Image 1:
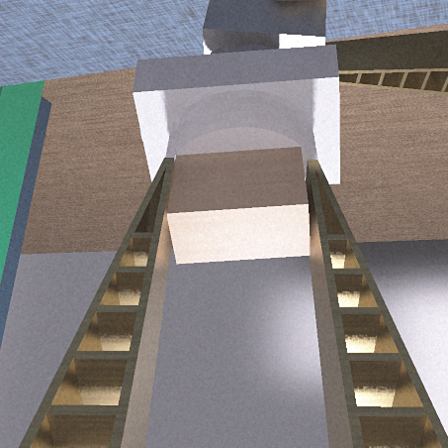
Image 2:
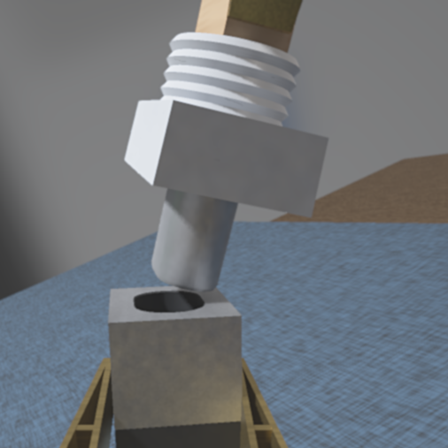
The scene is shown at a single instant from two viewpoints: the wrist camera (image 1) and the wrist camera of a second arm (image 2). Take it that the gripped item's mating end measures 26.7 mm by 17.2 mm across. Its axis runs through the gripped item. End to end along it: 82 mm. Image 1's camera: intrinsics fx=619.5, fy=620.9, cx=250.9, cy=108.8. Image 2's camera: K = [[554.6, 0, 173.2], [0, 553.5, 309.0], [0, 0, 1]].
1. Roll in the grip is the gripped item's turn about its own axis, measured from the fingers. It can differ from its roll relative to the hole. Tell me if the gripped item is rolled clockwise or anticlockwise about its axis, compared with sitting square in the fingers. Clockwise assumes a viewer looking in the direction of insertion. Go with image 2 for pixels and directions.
Anticlockwise

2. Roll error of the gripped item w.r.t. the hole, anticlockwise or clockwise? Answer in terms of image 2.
Anticlockwise

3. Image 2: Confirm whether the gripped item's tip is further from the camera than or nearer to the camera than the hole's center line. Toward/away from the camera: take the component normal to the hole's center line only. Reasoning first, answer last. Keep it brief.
Image 2: leading end at (182, 277), hole at (168, 300)
Image 1: leading end at (242, 66), hole at (262, 68)
Let g be the gap along the axis, d the offset away from image 2's camera, and s the offset to the right in image 2
s ≈ 4.2 mm
In image 2 it looks 6.6 mm out along the axis: 0.98 g + 0.22 d = 6.6
In image 1 it looks -7.0 mm across the axis (right is positive): -1.0 d + 0.02 s = -7.0
Solving: g = 5.1 mm, d = 7.1 mm
Answer: Further

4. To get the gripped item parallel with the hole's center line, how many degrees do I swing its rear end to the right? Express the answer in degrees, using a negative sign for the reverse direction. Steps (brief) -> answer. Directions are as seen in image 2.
Leading end at (182, 277)
50 mm back along its center line: (225, 93)
If it were straight, that would be at (177, 90)
The difference has a component of 47.3 px to the right
At about 3.85 px/mm, that's 47.3 / 3.85 = 12.3 mm
Its rear end leans asin(12.3 / 50) = 14° that way, so its leading end points to the left
Answer: -14

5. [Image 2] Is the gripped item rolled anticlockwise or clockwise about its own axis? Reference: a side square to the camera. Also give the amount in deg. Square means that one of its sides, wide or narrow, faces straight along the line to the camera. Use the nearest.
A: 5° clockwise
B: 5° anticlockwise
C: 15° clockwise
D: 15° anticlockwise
D
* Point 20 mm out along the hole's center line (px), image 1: (257, 108)
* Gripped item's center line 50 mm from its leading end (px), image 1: (241, 152)
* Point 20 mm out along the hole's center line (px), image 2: (165, 227)
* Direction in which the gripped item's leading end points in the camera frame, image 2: [-0.22, 0.93, 0.30]
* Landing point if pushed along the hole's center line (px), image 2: (183, 294)
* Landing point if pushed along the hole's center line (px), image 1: (244, 56)
